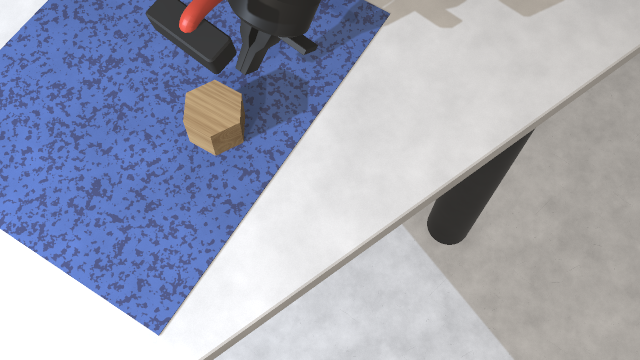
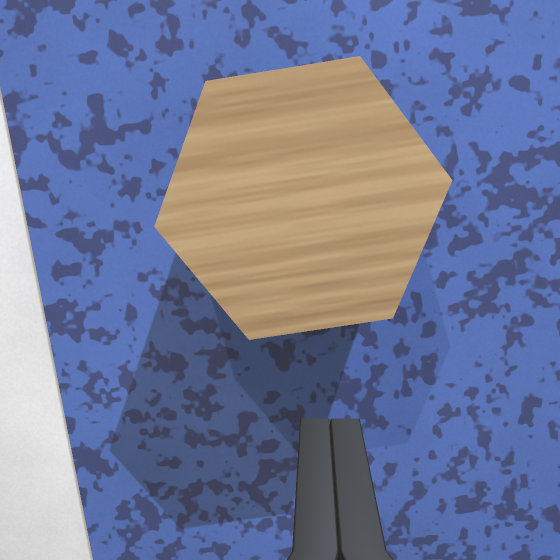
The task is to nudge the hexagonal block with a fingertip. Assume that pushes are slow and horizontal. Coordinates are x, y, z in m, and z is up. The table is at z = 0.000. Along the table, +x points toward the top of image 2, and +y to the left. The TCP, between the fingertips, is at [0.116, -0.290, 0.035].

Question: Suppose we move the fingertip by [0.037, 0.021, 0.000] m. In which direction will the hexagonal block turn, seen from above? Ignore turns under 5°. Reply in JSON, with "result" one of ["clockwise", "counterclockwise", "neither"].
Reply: {"result": "clockwise"}
